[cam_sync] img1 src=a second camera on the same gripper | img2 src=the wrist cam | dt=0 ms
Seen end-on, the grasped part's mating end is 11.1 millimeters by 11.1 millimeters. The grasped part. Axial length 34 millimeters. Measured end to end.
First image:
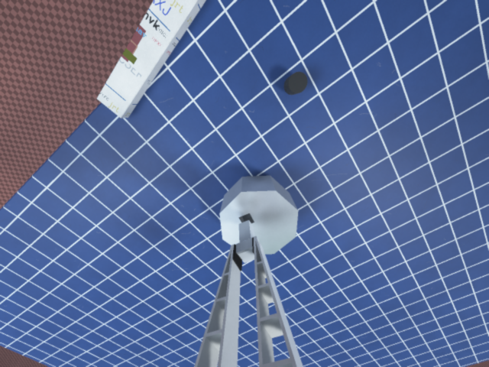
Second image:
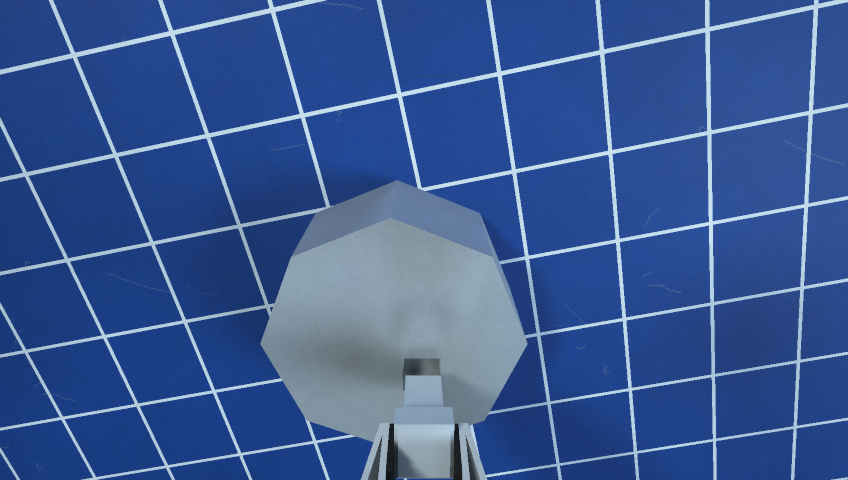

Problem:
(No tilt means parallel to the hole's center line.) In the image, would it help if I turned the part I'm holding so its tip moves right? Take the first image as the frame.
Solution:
Yes
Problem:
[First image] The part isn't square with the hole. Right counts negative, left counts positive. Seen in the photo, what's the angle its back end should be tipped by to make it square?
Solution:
4°
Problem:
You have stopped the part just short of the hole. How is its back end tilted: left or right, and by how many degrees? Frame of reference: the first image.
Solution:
Right, 4°
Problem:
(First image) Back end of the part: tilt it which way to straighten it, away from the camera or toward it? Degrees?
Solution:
Toward the camera, 9°
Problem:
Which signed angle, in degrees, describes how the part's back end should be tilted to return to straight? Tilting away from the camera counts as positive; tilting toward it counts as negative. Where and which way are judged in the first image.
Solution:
-9°
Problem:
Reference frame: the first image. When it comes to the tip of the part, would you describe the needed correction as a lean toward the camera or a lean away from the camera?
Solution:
Away
